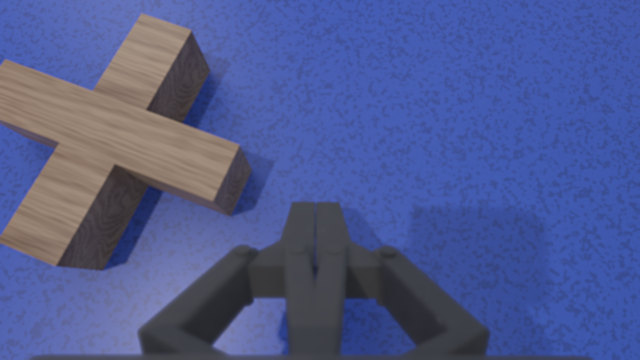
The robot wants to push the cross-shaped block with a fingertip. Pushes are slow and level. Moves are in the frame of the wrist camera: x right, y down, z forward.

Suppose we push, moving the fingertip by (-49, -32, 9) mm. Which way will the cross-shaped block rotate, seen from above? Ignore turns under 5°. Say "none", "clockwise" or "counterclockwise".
counterclockwise

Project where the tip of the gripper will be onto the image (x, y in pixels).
(195, 133)

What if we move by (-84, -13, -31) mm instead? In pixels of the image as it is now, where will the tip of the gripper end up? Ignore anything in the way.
(33, 182)
